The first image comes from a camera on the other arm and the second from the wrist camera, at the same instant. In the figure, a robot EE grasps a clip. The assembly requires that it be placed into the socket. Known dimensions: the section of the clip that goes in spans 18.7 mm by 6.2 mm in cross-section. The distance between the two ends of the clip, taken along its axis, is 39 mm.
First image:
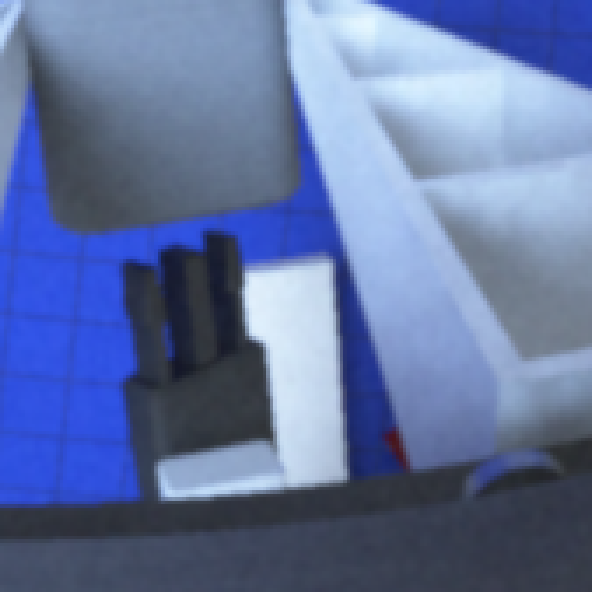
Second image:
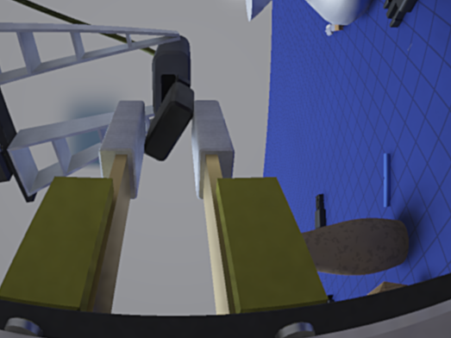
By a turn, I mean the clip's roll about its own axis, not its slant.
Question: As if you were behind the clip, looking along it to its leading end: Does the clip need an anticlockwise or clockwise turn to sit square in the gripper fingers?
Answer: anticlockwise
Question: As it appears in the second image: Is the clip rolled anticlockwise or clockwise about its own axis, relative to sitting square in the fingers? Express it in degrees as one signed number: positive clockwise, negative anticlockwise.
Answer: +29
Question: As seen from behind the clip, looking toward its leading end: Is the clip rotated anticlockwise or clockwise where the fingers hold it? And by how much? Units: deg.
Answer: clockwise, 29°
